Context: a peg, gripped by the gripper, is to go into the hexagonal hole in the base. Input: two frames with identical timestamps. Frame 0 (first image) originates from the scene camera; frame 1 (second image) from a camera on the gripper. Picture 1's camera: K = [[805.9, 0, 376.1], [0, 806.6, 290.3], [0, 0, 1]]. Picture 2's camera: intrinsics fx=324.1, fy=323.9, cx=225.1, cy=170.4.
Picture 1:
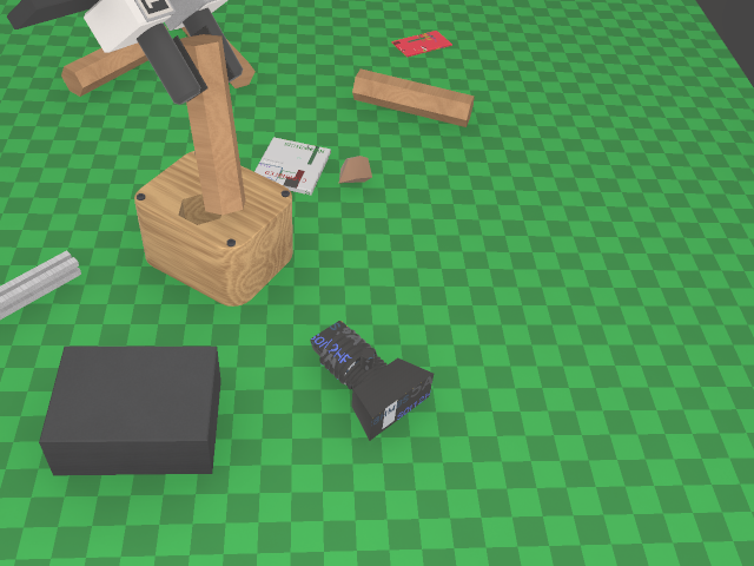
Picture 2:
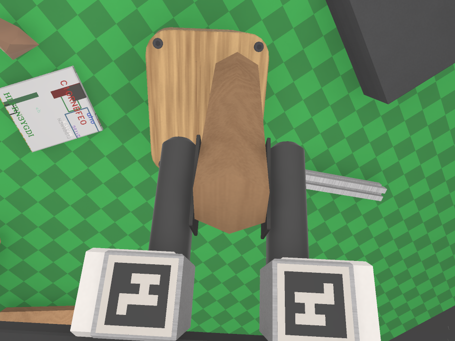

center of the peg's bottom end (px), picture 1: x=225, y=205
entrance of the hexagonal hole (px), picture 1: x=201, y=208
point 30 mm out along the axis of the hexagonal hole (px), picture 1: x=195, y=160
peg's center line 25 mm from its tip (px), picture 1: x=217, y=156
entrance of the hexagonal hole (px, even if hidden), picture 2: x=231, y=106
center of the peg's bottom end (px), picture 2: x=236, y=76
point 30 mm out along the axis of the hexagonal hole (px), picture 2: x=243, y=125
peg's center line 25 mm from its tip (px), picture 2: x=235, y=103
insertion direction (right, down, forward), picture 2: [-0.15, -0.42, 0.89]
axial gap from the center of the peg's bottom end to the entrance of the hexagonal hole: 9.9 mm
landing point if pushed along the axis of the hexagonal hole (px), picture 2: x=232, y=72
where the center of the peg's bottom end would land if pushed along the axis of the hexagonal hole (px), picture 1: x=227, y=221

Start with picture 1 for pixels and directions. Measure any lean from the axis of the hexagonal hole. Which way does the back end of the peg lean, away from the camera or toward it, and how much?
Away from the camera, 17 degrees.

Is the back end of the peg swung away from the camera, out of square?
Yes

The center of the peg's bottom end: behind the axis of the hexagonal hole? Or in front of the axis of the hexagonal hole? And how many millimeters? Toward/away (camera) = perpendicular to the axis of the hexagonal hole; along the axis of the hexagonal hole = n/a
10.5 mm in front

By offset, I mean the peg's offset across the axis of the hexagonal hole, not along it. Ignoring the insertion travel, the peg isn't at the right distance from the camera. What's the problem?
It's too close to the camera.

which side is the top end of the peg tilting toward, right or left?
left

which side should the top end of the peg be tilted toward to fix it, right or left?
right

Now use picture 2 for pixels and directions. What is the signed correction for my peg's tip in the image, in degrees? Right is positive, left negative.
-11°

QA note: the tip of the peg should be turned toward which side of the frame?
Left
